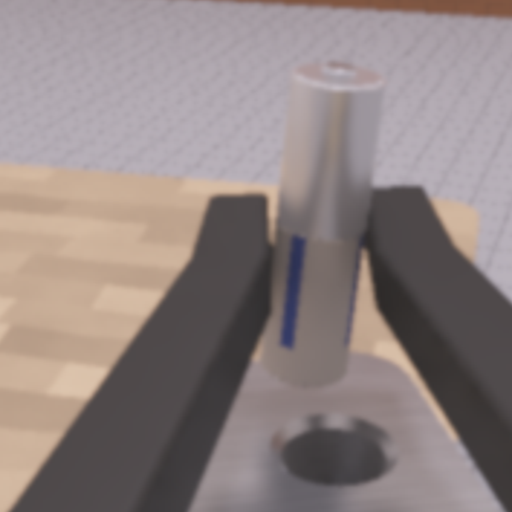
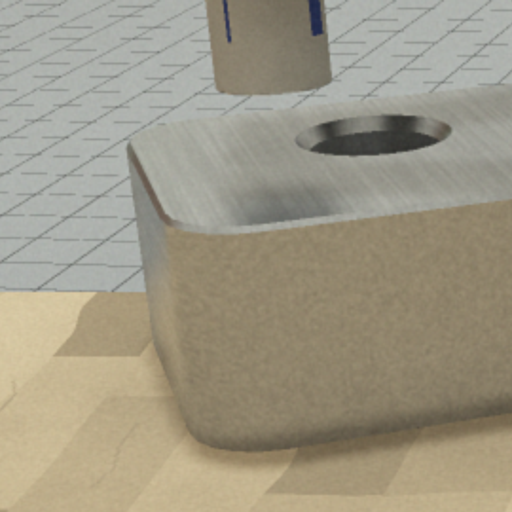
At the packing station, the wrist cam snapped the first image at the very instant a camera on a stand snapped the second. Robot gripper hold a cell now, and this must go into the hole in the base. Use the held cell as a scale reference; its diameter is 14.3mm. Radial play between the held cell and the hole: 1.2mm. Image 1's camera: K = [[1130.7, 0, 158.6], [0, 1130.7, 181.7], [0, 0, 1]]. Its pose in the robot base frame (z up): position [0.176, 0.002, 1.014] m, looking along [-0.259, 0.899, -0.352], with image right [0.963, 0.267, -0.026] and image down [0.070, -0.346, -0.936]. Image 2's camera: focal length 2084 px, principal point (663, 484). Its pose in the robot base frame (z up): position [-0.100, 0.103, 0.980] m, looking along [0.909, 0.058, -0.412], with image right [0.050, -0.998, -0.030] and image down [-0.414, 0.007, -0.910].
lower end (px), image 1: (303, 366)
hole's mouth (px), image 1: (334, 448)
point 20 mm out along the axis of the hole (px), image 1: (337, 335)
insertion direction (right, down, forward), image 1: [0.03, 0.94, 0.35]
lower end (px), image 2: (274, 87)
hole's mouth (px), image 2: (373, 134)
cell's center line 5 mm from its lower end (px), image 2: (270, 46)
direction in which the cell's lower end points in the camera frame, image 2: [0.05, 0.94, 0.33]
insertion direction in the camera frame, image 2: [0.03, 0.91, 0.41]
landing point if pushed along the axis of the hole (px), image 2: (281, 150)
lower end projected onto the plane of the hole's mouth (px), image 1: (302, 408)

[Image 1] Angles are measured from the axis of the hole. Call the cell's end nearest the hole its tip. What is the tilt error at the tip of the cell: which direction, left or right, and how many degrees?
Left, 5°

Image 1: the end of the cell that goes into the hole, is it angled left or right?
left

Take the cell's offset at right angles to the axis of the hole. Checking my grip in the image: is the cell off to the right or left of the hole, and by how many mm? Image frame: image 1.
Left, 5 mm

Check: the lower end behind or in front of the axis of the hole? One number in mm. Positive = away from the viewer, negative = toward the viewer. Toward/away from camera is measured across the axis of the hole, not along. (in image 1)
+11

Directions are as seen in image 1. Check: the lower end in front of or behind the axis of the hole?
behind

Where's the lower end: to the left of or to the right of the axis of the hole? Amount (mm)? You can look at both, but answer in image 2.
12 mm left

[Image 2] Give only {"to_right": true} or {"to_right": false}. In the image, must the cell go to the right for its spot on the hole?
{"to_right": true}

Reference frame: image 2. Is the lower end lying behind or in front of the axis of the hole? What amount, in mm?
4 mm in front

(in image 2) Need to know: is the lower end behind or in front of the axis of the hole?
in front
